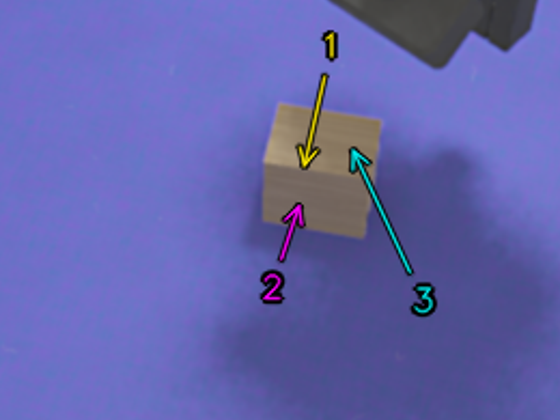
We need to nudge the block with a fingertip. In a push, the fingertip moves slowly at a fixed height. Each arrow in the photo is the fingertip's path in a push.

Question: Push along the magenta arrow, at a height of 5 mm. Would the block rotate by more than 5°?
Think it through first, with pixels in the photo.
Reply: The push goes from (281, 259) to (298, 206).
In the photo, it goes mostly up.
The center of mass is at (321, 171). Projected to the push's height, it's at (319, 193).
The push's line passes left of the center of mass.
Pushing up, left of the center of mass, turns it clockwise.
Answer: Yes.
